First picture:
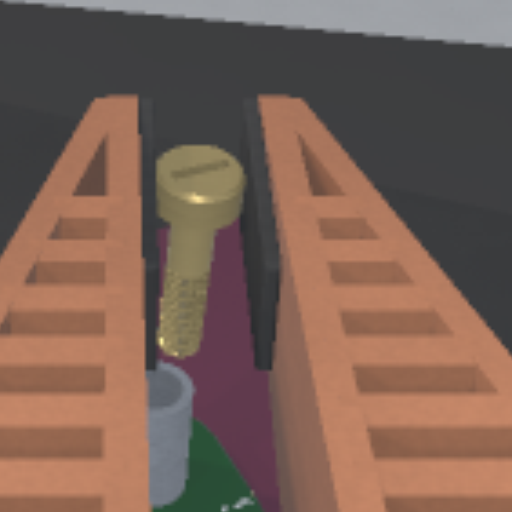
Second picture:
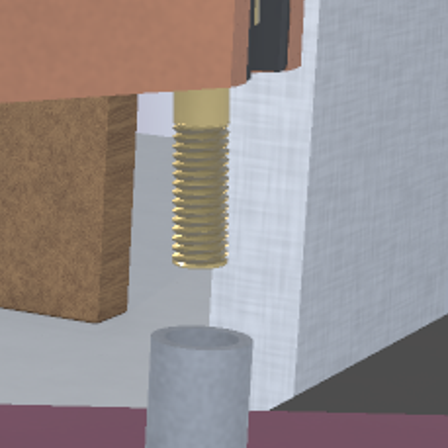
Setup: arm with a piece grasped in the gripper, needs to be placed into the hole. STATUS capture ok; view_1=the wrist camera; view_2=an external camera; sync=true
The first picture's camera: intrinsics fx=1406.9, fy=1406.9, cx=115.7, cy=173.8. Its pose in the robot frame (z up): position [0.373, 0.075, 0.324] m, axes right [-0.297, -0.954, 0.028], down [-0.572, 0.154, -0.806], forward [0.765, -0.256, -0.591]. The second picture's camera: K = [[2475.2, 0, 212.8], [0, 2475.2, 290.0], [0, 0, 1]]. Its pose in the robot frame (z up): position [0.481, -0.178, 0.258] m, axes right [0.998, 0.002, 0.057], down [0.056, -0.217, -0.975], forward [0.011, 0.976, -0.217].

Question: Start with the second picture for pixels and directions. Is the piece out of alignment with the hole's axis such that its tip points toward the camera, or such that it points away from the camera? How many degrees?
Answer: 1 deg away
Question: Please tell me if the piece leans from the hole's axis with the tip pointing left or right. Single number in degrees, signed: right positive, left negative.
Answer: 3
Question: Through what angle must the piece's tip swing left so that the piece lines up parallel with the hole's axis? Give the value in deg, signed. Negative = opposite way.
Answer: 3
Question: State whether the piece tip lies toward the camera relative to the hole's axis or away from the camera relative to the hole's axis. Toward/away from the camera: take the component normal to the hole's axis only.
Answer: Toward
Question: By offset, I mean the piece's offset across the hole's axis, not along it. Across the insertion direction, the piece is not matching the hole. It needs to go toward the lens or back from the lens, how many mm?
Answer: Back from the lens, 2.3 mm.
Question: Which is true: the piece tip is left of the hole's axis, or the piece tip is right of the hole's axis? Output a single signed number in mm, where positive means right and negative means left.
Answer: -0.6
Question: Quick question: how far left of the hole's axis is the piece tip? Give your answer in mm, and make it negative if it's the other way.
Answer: 0.6
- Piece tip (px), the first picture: [178, 342]
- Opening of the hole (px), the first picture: [155, 388]
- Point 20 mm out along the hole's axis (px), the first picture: [163, 255]
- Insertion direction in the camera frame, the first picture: [-0.03, 0.81, 0.59]
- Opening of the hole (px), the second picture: [202, 337]
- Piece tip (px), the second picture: [199, 263]
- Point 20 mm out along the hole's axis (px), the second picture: [215, 111]
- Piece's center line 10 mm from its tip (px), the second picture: [201, 148]
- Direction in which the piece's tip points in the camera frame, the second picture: [-0.01, 0.97, 0.24]
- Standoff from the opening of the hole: 7.1 mm
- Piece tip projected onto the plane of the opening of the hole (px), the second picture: [195, 343]
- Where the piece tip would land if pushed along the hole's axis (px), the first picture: [175, 387]
